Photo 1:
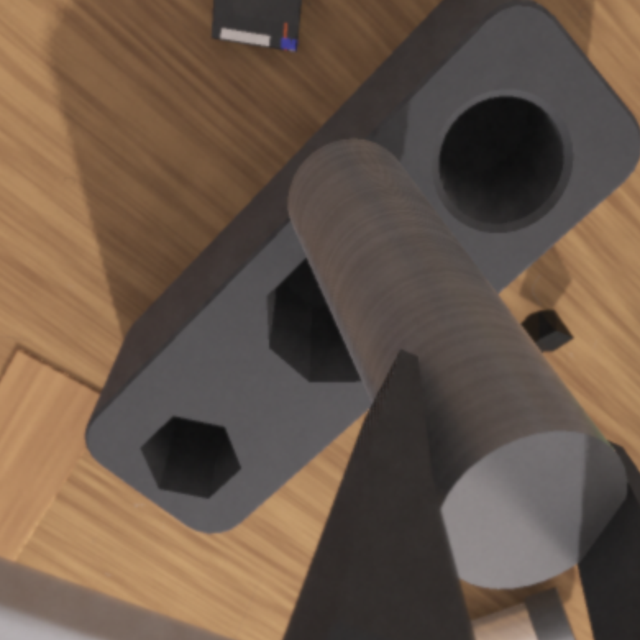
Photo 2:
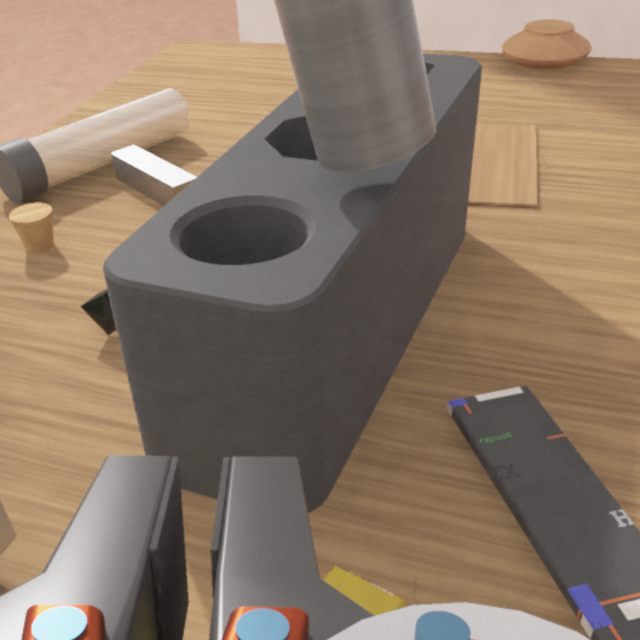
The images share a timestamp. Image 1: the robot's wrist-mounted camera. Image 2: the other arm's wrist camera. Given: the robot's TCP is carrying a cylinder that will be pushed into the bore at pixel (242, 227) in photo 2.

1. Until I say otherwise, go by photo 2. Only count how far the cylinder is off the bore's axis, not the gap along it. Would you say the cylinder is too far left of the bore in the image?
No
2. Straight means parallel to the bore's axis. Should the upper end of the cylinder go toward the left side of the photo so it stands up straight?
No
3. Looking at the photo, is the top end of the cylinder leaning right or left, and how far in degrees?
Left, 13°
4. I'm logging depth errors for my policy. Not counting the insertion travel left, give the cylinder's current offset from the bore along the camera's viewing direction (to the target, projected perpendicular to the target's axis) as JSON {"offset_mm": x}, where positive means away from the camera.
{"offset_mm": 21.0}
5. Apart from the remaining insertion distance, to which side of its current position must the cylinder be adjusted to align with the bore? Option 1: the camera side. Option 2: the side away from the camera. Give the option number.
1
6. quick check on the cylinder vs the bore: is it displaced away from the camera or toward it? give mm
away from the camera, 21.0 mm
